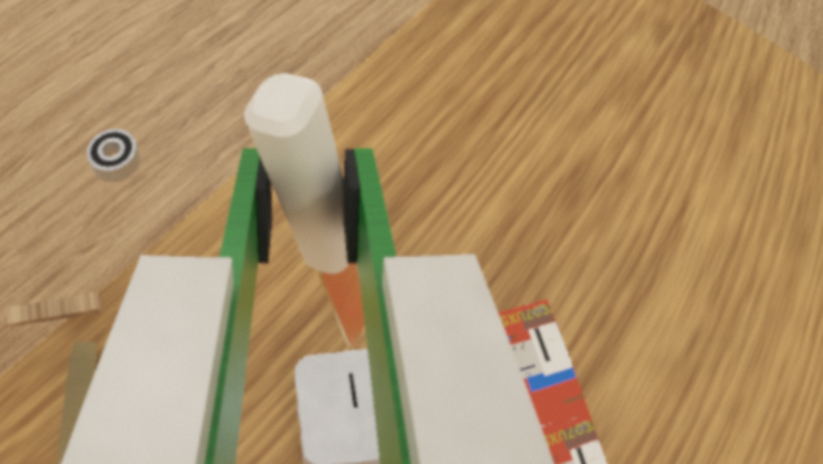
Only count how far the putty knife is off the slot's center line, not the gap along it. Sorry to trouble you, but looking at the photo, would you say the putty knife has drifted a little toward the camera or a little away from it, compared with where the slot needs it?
away
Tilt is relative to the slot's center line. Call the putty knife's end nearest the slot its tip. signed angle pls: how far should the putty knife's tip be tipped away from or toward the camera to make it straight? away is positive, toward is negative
-3.3°
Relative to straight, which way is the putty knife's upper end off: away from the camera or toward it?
Its upper end is off toward the camera.
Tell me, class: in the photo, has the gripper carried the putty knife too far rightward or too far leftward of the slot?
It has carried it too far leftward.
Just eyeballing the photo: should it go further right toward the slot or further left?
It should go further right.
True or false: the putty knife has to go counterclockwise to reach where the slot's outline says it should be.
True.
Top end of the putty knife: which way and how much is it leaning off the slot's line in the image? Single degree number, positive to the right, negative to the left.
-9.6°
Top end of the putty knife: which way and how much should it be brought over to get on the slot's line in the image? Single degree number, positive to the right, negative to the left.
9.6°
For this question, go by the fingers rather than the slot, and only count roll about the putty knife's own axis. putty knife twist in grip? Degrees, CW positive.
+25.8°
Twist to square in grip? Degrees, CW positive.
-25.8°
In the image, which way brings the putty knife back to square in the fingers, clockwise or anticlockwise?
anticlockwise
